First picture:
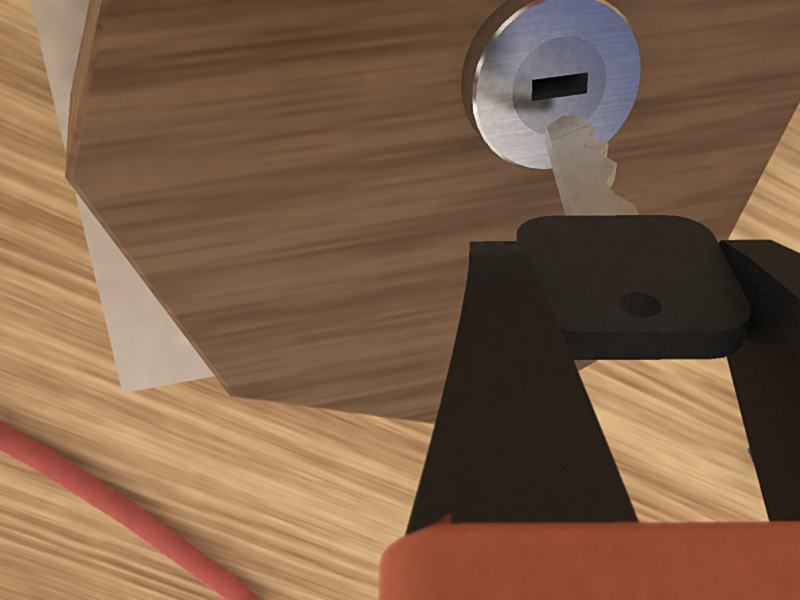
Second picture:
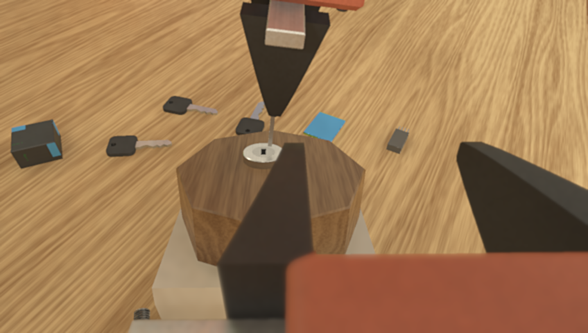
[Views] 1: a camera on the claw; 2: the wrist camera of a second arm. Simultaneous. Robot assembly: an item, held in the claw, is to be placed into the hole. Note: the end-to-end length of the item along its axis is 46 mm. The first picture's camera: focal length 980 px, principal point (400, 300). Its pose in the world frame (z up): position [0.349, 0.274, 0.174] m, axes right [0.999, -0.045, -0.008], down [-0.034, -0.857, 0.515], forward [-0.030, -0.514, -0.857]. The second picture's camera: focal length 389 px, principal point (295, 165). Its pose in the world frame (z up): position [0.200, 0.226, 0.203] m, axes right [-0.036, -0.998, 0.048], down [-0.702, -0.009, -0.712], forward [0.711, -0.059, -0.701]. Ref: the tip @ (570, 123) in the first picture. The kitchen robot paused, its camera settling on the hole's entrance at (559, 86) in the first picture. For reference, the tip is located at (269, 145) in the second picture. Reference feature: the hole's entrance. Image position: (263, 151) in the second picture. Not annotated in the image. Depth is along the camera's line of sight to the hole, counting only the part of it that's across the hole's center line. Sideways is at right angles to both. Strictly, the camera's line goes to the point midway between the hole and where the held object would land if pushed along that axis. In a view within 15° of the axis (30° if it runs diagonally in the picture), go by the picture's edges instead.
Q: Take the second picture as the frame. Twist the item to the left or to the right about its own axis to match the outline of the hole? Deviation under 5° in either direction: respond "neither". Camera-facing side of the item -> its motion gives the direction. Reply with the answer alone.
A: neither
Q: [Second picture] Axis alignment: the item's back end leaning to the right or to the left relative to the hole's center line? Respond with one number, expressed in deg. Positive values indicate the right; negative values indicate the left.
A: 4
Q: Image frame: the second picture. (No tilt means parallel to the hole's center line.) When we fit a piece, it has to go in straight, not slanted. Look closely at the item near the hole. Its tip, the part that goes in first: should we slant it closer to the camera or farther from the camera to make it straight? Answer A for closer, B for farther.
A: A
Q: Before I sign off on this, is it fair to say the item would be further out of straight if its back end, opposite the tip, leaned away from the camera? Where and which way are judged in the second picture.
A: No
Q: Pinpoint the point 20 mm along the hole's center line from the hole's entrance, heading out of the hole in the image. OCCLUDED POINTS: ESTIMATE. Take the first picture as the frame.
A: (629, 140)
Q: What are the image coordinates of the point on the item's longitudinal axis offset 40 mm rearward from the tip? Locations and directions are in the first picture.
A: (632, 304)
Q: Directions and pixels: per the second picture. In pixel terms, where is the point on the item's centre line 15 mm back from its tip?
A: (271, 124)
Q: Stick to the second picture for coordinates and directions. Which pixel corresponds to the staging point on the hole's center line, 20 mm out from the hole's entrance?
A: (263, 119)
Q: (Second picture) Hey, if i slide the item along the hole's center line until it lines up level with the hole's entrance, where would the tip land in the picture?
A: (269, 151)
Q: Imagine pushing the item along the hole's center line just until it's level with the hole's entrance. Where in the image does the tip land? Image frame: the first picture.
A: (557, 113)
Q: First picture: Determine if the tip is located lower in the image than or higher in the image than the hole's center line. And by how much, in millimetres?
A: lower, 2.8 mm
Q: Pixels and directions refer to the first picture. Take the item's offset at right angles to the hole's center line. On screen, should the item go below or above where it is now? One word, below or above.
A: above
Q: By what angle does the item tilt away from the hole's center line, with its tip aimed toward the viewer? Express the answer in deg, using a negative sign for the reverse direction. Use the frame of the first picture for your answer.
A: -8
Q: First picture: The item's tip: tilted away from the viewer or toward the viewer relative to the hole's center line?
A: away
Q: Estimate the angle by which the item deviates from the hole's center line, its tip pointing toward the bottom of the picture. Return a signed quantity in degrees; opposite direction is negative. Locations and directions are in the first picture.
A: -13
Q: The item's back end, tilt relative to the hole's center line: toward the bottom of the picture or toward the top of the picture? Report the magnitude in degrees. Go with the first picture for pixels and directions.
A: down, 13°
